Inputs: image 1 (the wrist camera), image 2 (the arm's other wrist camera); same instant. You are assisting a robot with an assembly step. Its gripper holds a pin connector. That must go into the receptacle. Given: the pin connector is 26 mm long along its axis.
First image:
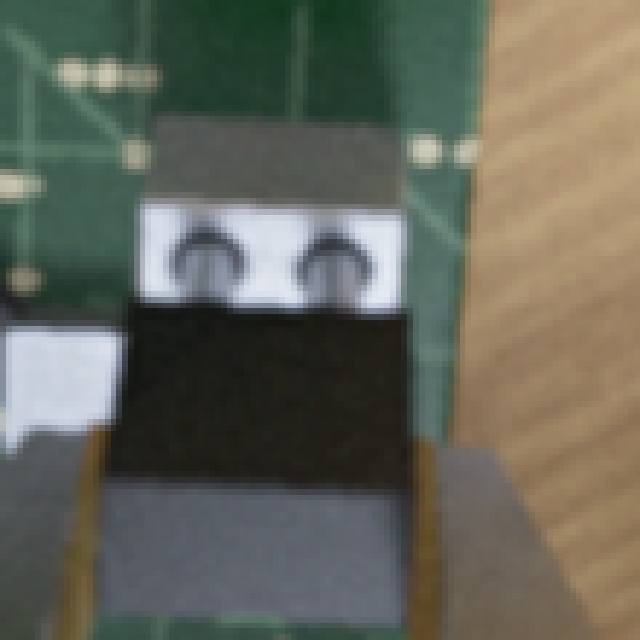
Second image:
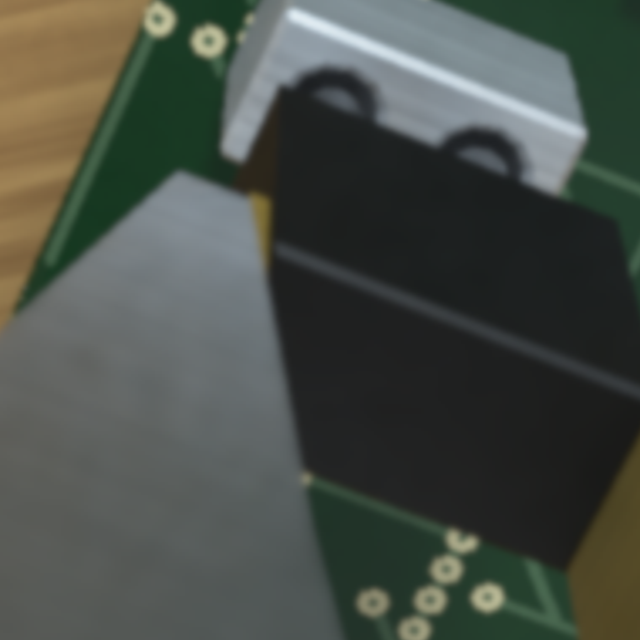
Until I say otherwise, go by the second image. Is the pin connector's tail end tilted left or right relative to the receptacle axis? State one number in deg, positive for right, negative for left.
-0.1

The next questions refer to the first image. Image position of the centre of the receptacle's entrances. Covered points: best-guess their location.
[271, 267]

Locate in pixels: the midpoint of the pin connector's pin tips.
[271, 269]

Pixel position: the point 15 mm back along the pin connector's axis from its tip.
[262, 420]

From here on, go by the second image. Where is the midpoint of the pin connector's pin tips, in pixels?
[403, 147]

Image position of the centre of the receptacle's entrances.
[404, 146]

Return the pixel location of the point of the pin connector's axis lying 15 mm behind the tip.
[413, 285]

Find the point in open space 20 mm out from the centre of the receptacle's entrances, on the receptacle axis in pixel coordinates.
[419, 334]

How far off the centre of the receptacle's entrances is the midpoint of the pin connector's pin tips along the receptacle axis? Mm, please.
0.2 mm

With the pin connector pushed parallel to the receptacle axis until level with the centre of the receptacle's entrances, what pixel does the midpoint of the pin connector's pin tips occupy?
[403, 146]

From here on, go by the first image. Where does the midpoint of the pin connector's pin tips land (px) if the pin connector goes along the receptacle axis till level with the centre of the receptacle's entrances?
[271, 267]
